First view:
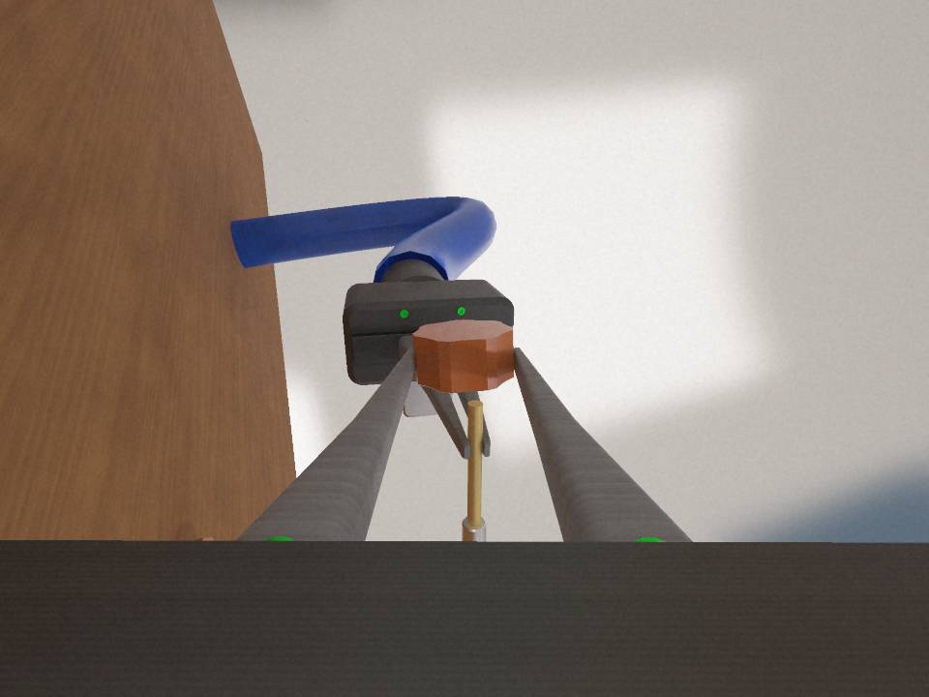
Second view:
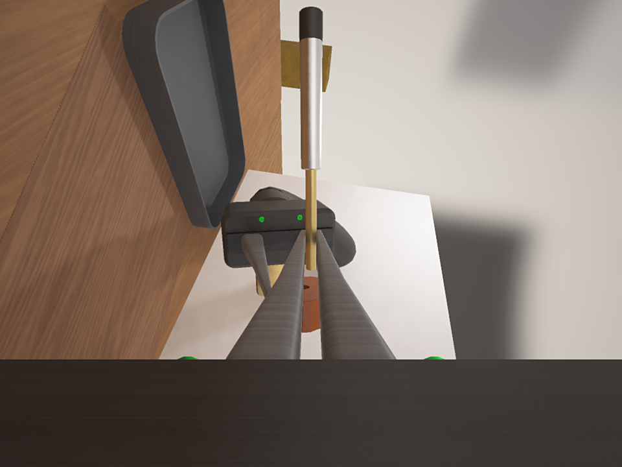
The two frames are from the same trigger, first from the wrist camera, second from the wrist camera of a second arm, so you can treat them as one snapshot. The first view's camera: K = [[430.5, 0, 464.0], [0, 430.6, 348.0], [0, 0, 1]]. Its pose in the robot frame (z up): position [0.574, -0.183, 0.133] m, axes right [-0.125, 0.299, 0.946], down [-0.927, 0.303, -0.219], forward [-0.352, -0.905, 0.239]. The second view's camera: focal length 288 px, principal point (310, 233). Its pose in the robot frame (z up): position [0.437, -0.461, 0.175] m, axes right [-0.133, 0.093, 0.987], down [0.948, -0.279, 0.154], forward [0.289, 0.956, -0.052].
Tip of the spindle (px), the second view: (310, 268)
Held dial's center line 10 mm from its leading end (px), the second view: (303, 303)
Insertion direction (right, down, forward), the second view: [0.00, -0.96, -0.28]
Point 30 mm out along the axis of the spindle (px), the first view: (476, 323)
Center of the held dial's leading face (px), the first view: (464, 376)
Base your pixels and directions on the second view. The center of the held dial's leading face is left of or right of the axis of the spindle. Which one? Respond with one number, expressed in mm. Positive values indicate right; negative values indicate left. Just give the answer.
-4
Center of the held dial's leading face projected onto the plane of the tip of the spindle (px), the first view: (464, 403)
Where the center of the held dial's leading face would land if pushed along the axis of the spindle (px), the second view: (304, 269)
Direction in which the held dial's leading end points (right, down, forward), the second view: [0.03, -0.98, -0.21]
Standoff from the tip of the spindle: 11 mm
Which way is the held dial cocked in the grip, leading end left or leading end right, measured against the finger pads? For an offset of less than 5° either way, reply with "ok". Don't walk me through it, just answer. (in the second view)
ok
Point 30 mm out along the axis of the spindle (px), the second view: (310, 317)
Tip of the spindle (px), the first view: (475, 403)
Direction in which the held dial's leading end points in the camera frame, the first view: [0.04, 0.97, 0.26]
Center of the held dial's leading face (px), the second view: (304, 287)
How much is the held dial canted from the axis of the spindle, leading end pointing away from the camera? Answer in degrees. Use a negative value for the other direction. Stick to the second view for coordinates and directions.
4
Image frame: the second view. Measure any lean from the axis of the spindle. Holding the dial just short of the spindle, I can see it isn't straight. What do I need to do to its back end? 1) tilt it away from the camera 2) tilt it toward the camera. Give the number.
1
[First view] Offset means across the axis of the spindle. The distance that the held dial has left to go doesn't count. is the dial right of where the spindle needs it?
no
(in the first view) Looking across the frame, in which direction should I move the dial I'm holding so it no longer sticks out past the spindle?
To the right.
